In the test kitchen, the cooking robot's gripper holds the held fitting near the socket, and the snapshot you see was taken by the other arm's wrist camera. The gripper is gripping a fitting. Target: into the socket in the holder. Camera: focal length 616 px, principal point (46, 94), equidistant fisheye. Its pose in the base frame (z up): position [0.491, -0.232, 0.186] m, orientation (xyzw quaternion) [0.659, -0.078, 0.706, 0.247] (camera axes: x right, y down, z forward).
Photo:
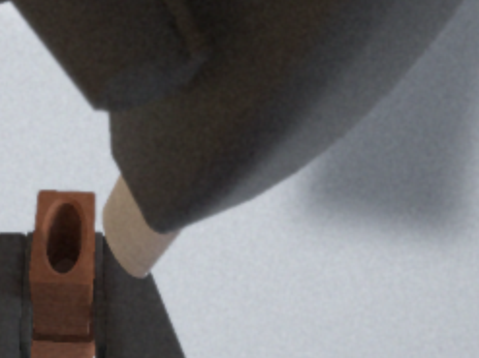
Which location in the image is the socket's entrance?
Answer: (64, 234)
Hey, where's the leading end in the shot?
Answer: (123, 241)
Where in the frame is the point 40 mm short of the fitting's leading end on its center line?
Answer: (230, 66)
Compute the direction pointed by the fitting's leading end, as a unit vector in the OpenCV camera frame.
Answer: [-0.14, 0.59, 0.80]
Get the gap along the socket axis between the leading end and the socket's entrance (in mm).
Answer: 6 mm
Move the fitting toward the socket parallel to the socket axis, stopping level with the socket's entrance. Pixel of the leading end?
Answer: (120, 261)
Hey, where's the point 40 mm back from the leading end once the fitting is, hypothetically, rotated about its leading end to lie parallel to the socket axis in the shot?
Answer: (153, 21)
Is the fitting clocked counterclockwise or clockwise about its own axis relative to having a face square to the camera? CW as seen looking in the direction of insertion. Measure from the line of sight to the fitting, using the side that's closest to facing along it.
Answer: clockwise
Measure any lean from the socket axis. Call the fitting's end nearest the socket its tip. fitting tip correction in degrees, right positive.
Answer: 10
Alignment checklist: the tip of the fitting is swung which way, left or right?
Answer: left
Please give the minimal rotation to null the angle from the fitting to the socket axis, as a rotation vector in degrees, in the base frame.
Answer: [-9, -5, -7]
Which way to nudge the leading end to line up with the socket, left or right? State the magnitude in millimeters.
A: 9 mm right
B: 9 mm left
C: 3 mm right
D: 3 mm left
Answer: B
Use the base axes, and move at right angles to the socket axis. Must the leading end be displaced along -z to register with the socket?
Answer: yes
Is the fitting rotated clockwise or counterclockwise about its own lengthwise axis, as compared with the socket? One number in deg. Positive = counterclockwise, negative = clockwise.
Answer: 27
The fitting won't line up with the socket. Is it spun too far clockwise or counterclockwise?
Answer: It's spun 27° too far counterclockwise.
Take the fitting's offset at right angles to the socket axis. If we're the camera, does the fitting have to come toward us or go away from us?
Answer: away from us
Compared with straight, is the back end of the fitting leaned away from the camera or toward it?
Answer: Toward the camera
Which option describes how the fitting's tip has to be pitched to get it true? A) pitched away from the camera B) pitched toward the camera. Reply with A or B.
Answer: B
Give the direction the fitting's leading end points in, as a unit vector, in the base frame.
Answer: [0.44, -0.89, 0.09]
